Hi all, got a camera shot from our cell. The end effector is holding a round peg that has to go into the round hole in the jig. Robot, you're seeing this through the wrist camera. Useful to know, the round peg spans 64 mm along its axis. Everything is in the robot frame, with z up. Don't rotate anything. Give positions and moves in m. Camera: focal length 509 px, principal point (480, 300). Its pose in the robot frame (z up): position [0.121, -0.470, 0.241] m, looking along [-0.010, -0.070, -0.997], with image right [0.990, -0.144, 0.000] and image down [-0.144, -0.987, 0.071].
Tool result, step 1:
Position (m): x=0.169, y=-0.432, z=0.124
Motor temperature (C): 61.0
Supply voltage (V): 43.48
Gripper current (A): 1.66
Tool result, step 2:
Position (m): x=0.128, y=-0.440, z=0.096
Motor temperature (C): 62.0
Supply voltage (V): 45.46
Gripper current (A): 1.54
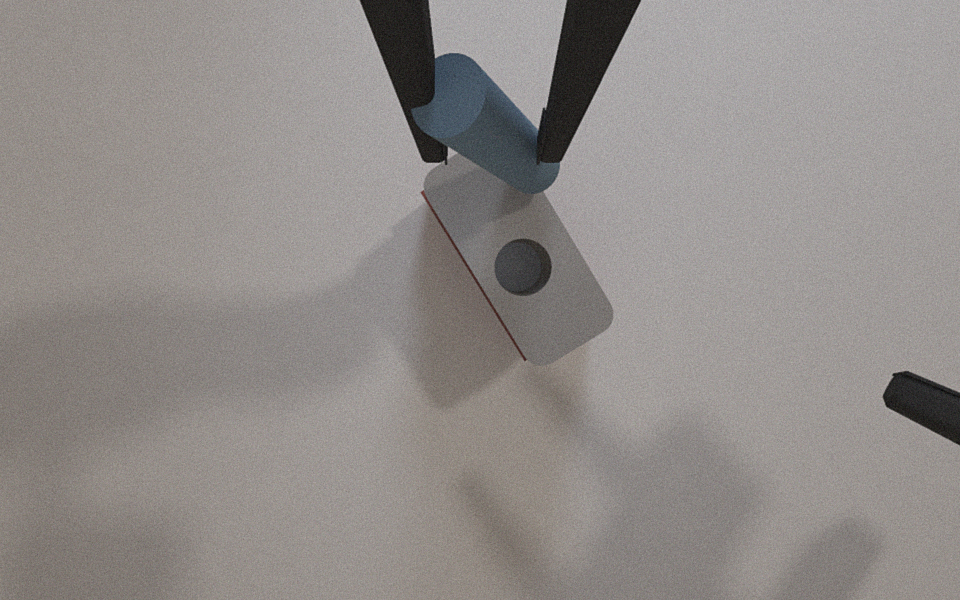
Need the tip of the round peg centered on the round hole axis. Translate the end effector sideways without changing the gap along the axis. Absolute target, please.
x=0.121, y=-0.473, z=0.096
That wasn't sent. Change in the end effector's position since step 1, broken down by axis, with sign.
x=-0.041, y=-0.008, z=-0.028
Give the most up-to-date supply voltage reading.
45.46 V
